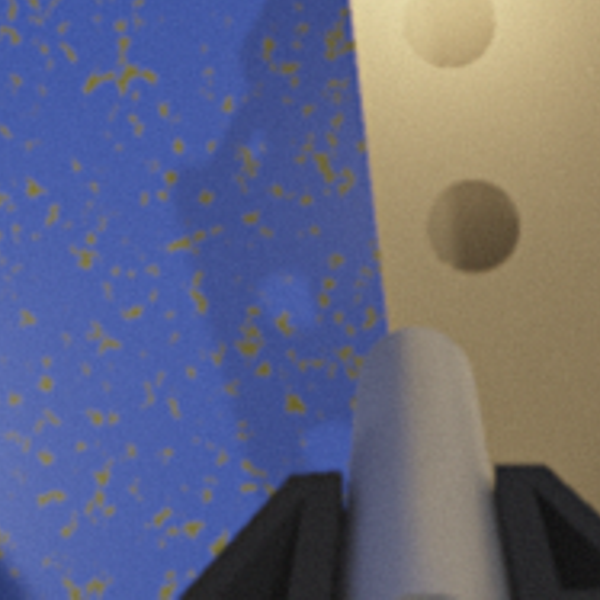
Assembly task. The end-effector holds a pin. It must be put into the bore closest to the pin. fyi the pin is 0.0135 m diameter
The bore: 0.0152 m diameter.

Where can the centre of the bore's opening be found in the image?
(473, 226)
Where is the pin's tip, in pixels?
(415, 387)
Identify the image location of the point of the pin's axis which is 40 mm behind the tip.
(422, 553)
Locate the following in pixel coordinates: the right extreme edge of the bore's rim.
(520, 226)
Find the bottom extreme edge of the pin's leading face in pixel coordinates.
(416, 448)
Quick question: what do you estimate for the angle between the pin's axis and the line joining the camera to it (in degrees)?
18 deg
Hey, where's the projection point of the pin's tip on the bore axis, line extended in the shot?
(506, 347)
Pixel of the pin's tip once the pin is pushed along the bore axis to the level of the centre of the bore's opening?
(410, 254)
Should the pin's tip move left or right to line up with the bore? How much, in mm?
Right, 10.4 mm
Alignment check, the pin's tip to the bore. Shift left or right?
Right
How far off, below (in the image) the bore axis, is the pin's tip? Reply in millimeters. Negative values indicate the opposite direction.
4.5
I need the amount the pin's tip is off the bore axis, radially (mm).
11.3 mm
